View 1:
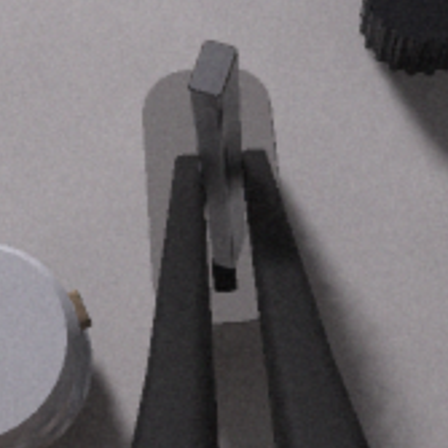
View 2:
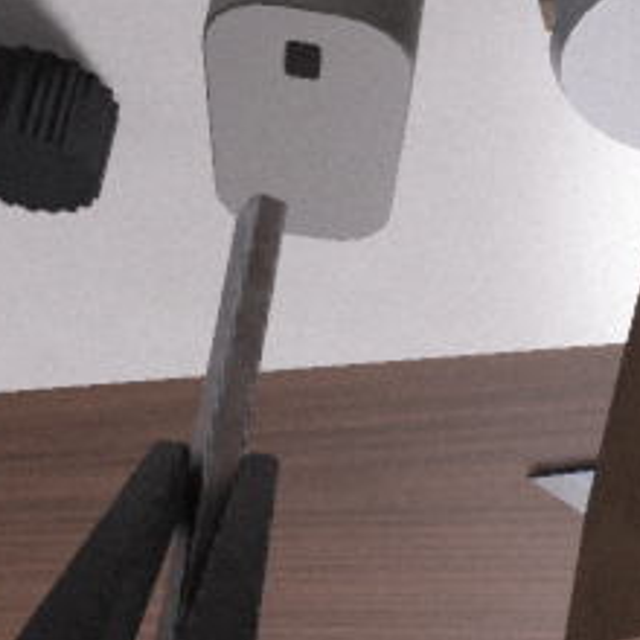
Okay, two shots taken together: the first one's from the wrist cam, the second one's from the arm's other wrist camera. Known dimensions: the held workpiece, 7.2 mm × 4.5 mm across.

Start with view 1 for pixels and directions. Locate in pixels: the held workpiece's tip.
(229, 248)
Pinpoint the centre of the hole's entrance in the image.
(224, 273)
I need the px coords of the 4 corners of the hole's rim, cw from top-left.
(210, 256), (234, 255), (237, 291), (213, 293)
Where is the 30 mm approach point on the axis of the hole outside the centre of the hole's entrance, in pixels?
(219, 230)
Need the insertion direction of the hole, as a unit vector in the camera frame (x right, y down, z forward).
[0.13, 0.41, 0.90]
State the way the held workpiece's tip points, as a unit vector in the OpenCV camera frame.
[0.13, 0.41, 0.90]
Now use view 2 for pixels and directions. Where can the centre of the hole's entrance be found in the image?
(302, 60)
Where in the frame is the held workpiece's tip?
(262, 208)
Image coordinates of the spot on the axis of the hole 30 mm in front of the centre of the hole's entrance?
(267, 258)
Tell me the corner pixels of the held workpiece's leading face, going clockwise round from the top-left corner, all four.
(256, 189), (290, 202), (268, 226), (235, 214)
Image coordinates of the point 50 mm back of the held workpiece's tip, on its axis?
(188, 610)
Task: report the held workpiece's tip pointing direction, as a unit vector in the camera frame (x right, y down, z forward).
[0.10, -0.92, 0.39]
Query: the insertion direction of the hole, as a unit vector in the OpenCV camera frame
[0.10, -0.92, 0.39]
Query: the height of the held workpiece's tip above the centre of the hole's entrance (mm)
24.1 mm
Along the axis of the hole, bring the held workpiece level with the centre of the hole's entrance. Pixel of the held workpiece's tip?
(291, 50)
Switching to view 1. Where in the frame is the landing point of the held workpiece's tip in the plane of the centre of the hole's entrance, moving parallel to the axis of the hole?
(232, 281)
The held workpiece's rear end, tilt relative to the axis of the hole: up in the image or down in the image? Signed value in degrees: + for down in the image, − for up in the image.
0
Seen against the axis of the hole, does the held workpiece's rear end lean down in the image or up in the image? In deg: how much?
0°
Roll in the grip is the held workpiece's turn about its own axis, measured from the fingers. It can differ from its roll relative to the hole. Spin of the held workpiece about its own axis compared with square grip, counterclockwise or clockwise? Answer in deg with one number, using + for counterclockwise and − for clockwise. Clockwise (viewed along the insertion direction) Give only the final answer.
-23
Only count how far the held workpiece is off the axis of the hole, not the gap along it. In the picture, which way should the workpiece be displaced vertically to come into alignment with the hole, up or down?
Up
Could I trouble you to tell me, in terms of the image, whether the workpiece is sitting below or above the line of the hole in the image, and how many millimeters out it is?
Below, 1.6 mm
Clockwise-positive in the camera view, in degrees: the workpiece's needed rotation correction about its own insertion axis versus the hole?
-23°
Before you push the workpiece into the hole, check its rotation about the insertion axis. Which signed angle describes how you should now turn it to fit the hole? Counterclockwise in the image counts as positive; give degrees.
+23°
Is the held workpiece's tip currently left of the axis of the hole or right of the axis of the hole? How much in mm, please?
right, 1.5 mm
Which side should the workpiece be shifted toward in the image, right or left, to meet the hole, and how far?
Left, 1.5 mm
